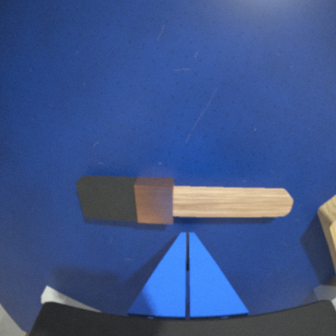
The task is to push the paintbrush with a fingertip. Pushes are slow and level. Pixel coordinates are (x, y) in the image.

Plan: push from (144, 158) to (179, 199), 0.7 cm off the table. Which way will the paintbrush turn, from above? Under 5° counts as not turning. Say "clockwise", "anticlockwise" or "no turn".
no turn
